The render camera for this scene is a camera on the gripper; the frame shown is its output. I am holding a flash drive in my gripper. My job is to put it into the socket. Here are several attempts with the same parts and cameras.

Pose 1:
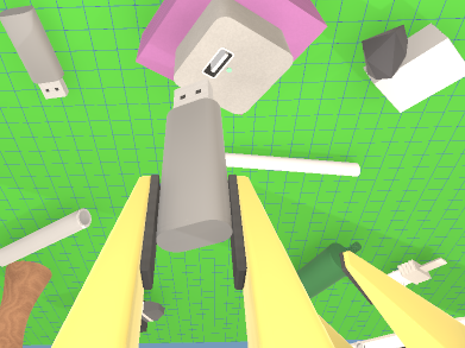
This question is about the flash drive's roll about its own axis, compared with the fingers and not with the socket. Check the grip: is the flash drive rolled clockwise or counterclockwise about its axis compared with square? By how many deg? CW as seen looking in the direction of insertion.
Counterclockwise, 23.7°

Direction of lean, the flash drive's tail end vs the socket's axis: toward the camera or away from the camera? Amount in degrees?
Toward, 0.9°

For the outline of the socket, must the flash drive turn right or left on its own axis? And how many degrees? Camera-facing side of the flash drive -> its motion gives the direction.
Left, 33.3°

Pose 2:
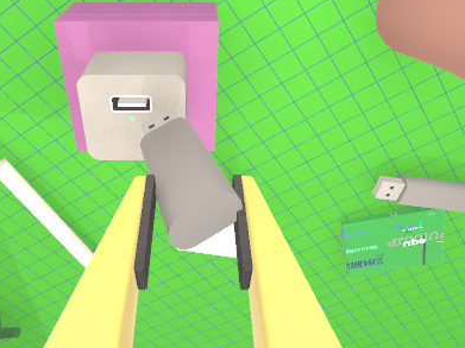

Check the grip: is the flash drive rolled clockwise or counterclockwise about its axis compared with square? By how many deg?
Counterclockwise, 24.0°

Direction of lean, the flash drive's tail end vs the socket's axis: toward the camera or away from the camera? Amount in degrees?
Toward, 13.9°

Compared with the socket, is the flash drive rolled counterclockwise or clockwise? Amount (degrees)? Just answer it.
Counterclockwise, 22.5°

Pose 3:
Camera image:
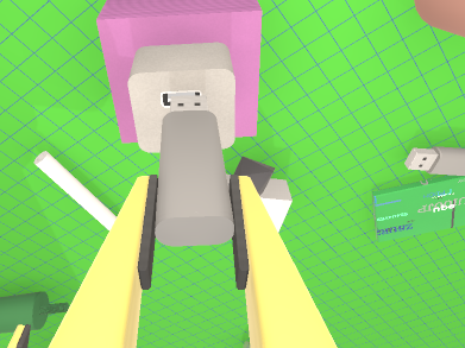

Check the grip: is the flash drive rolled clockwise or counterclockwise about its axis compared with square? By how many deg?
Counterclockwise, 0.2°

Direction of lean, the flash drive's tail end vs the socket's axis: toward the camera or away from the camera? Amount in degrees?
Toward, 4.5°

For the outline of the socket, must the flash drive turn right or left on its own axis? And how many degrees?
Left, 2.9°

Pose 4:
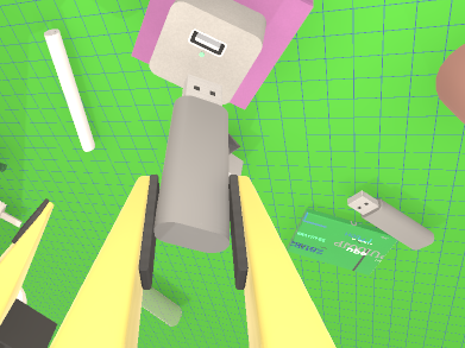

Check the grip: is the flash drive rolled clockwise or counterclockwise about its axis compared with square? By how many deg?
Clockwise, 21.2°

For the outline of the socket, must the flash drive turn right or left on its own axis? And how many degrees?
Left, 0.1°

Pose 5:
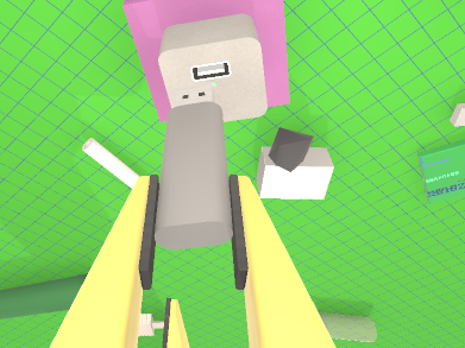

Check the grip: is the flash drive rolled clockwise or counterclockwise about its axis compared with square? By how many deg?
Counterclockwise, 11.9°

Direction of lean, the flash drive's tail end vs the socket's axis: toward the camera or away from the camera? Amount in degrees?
0.0°

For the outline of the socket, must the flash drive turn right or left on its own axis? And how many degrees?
Right, 1.1°

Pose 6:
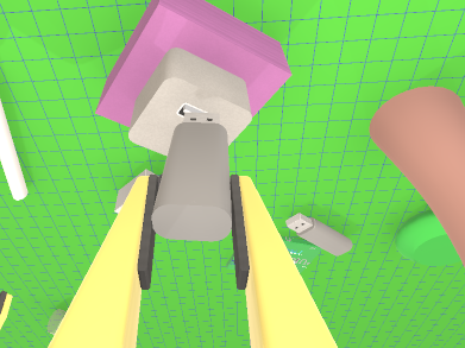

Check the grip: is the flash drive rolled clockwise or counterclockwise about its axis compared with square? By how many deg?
Clockwise, 0.6°

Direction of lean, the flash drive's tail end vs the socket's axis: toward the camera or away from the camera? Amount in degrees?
Toward, 18.3°

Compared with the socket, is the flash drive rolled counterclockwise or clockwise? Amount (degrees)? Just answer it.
Counterclockwise, 30.8°
